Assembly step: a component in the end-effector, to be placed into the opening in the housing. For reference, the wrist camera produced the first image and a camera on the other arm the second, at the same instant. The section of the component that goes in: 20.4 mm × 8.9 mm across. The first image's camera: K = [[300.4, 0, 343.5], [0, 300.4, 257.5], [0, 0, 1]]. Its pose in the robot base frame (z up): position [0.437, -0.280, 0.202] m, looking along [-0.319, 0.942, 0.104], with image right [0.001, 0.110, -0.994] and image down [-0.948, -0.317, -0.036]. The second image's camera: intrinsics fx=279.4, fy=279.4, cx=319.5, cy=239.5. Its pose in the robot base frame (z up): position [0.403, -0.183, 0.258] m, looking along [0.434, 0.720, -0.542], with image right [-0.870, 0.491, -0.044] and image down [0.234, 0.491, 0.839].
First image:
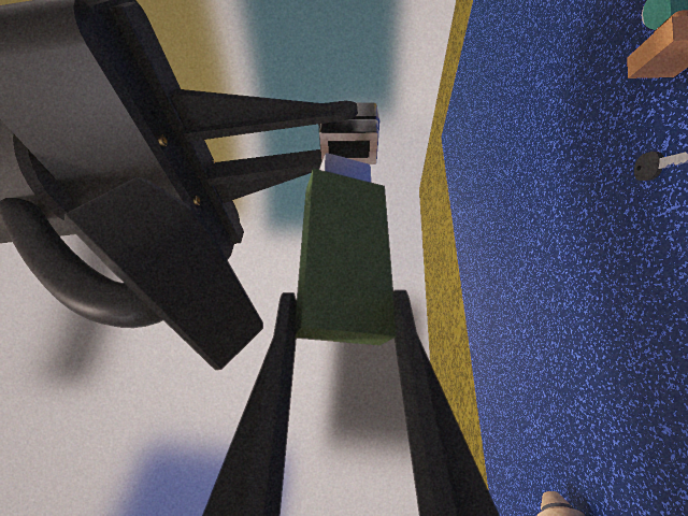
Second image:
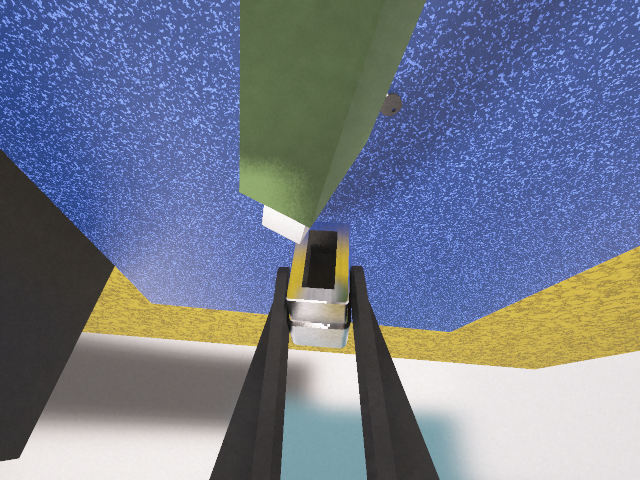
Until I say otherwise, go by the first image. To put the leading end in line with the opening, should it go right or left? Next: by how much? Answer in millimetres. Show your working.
Leading end at (345, 165), opening at (348, 149)
Gap along the axis ≈ 22.5 mm
Pushed straight in, it lands at (345, 141)
Its miss has a component of 3.5 px left
Scale that way ≈ 2.02 px/mm
Offset = 3.5 / 2.02 = 1.7 mm
Answer: right, 1.7 mm

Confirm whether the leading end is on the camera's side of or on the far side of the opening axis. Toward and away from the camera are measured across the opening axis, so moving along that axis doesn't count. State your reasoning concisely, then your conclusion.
The first image: leading end at (345, 165), opening at (348, 149)
The second image: leading end at (301, 207), opening at (320, 257)
Let g be the gap along the axis, d the offset away from the first image's camera, and s the offset to the right in the first image
s ≈ -1.7 mm
In the first image it looks 6.6 mm out along the axis: 0.45 g + 0.89 d + 0.01 s = 6.6
In the second image it looks 11.6 mm out along the axis: 0.56 g - 0.1 d + 0.82 s = 11.6
Solving: g = 22.5 mm, d = -3.9 mm
Answer: camera's side

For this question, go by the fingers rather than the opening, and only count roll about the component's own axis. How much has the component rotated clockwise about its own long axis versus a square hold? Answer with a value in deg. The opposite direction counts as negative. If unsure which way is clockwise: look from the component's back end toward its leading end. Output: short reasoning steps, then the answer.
Across its leading end, its midline runs from (323, 160) to (365, 170)
Square in the fingers, that would run from (322, 165) to (367, 165)
So it's rolled about 19° clockwise
Answer: +19

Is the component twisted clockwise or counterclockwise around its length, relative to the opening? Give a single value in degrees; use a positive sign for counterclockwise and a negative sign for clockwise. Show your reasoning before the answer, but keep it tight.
Across its leading end, its midline runs from (323, 160) to (365, 170)
Matched to the opening, that would run from (322, 165) to (367, 165)
So it's rolled about 20° clockwise
Answer: -20

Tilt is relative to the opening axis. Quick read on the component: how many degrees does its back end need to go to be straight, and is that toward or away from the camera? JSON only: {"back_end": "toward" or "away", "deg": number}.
{"back_end": "toward", "deg": 14}

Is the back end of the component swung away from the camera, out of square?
Yes
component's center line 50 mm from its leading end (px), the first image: (344, 266)
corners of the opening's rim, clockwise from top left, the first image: (327, 140), (370, 140), (369, 157), (328, 158)
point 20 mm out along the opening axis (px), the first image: (348, 170)
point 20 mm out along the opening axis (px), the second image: (319, 210)
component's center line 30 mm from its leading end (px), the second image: (338, 69)
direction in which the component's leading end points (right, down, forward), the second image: [-0.23, 0.58, 0.78]
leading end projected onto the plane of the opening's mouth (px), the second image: (306, 261)
